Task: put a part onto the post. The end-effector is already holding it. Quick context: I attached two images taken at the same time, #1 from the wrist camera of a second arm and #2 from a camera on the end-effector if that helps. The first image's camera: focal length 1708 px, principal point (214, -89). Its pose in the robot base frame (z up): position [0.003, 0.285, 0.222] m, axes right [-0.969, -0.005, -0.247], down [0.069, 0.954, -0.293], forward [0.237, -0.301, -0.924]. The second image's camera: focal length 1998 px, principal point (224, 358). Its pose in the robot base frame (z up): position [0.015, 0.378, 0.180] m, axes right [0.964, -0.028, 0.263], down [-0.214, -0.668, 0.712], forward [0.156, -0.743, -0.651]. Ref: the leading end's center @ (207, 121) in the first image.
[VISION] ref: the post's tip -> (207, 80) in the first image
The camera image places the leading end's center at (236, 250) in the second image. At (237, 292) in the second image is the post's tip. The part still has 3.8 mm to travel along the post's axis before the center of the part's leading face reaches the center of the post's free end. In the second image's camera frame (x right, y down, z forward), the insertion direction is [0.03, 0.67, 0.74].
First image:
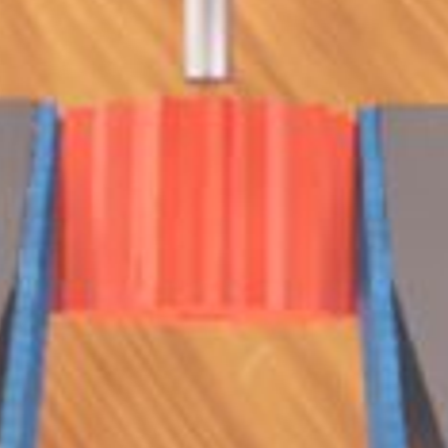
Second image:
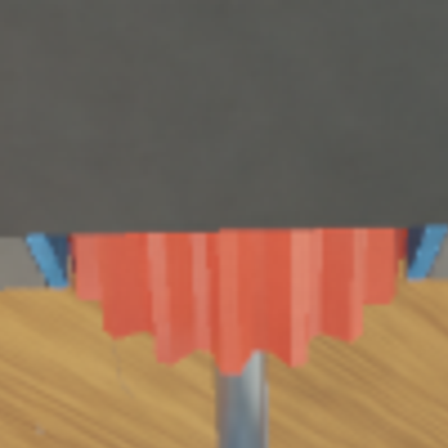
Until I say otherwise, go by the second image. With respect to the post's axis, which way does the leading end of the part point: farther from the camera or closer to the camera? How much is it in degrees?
0°
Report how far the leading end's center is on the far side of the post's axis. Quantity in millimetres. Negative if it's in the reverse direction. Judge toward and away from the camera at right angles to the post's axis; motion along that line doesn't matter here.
2
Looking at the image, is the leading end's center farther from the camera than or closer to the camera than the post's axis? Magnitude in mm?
farther, 2 mm
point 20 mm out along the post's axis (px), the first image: (206, 285)
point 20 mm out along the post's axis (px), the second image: (231, 122)
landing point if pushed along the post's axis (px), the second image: (237, 280)
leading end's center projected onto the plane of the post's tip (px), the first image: (207, 83)
